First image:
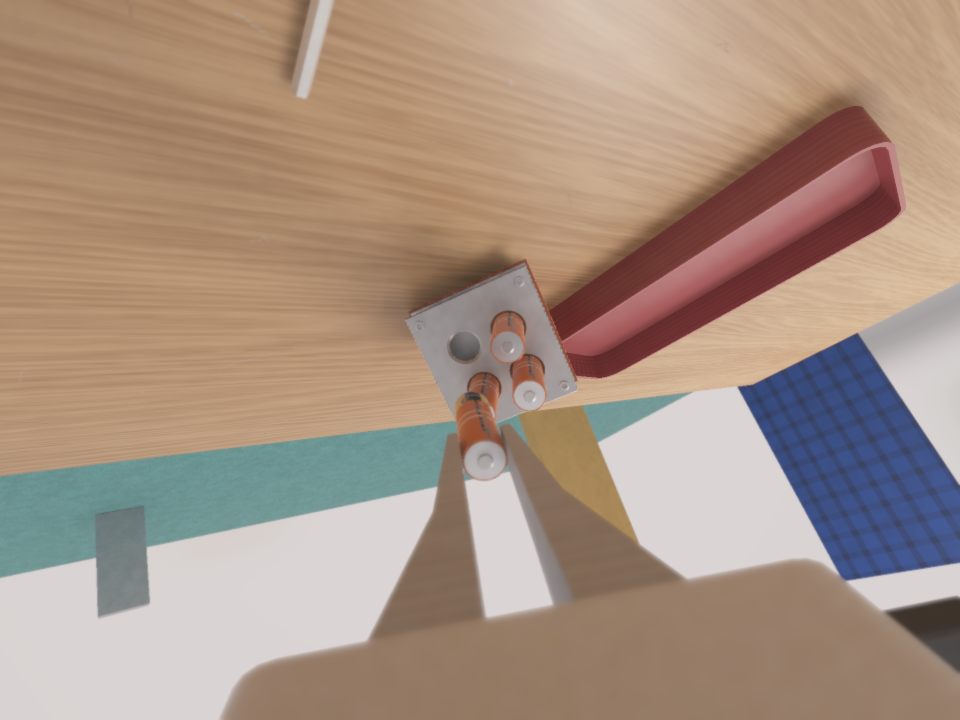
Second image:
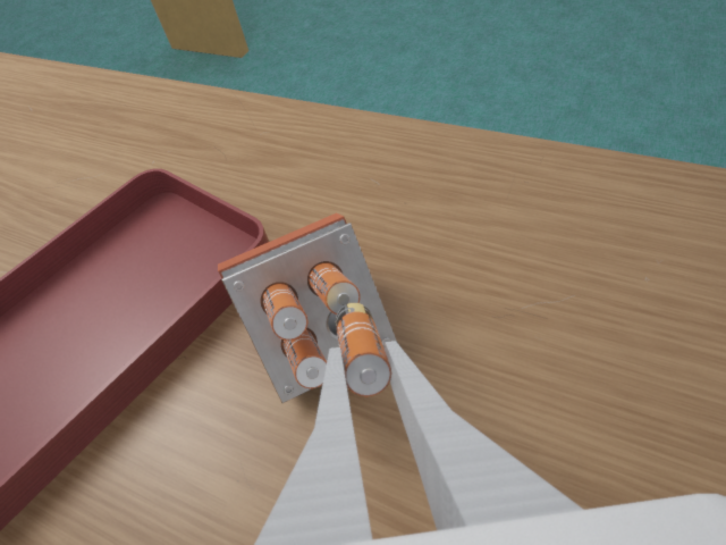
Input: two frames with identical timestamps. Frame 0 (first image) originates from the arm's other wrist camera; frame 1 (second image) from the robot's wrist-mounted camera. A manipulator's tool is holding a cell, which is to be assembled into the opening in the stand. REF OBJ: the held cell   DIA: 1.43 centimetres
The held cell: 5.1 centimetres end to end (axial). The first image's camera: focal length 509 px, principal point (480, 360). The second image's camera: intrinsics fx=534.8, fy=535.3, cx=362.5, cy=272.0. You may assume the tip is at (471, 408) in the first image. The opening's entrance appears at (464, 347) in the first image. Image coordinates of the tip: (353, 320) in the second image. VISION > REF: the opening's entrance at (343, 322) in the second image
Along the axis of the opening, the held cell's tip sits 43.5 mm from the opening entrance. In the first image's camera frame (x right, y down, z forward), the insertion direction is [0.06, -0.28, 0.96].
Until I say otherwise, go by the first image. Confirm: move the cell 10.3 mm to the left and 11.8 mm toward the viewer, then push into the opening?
No. Tilt the cell's back end 8 deg to the left and 5 deg away from the viewer, pivoting on its tip. Then make that move, and push it straight in.
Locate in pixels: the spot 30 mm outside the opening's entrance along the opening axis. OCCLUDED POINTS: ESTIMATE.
(458, 364)
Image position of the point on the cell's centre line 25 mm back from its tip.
(477, 430)
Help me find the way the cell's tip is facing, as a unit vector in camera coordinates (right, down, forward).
[-0.10, -0.24, 0.97]
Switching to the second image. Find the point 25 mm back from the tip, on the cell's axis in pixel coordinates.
(360, 344)
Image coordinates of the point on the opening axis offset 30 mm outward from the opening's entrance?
(360, 343)
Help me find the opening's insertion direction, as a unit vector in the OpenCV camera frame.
[-0.26, -0.20, 0.94]
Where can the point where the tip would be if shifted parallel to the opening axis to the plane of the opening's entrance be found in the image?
(330, 293)
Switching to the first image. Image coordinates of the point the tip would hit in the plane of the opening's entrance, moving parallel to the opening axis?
(478, 375)
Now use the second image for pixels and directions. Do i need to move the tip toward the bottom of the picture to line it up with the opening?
yes
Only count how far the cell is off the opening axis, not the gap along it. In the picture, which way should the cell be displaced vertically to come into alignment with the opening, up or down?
Down
